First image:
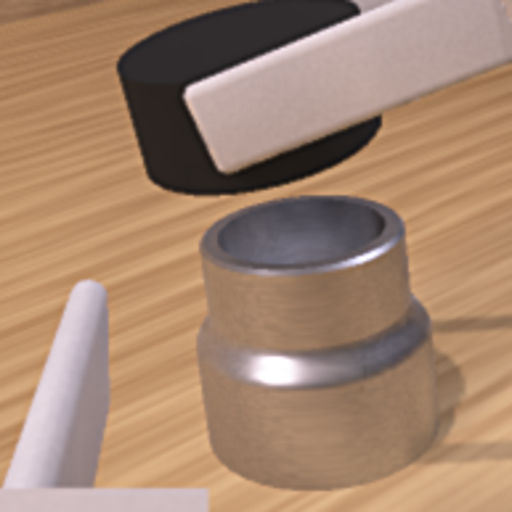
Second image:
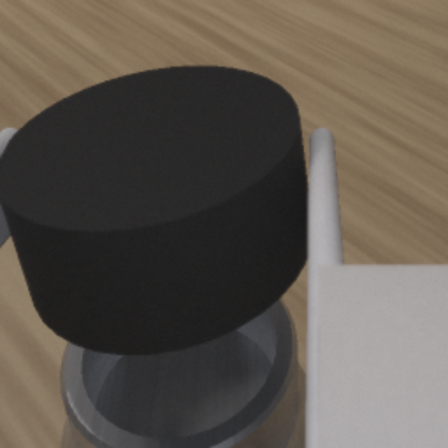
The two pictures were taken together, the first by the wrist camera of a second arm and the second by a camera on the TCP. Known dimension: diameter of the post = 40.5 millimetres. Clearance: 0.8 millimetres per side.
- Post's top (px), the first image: (300, 229)
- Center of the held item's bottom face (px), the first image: (262, 141)
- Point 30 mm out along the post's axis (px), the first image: (283, 82)
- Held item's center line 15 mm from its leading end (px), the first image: (245, 70)
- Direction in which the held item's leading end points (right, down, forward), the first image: [0.24, 0.91, 0.34]
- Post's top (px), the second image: (180, 345)
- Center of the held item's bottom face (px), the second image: (175, 244)
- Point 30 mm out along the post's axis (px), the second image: (163, 216)
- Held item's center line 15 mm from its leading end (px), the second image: (159, 170)
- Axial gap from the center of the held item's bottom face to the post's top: 19 mm
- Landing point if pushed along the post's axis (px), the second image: (184, 319)
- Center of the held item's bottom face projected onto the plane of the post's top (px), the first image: (273, 231)
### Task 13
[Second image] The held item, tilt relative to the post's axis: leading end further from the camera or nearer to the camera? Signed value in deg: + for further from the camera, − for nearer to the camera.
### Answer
-7
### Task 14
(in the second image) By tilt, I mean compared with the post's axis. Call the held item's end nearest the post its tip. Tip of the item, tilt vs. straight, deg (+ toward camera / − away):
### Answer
7°
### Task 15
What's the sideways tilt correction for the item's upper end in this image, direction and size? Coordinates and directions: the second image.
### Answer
Right, 4°
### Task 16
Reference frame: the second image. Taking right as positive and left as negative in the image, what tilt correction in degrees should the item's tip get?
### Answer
-4°
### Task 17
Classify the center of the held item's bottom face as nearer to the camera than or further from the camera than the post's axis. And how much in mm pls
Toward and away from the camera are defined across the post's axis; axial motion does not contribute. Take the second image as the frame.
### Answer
5 mm further
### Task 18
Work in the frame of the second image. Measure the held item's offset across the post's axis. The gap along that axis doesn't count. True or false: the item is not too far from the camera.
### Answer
False
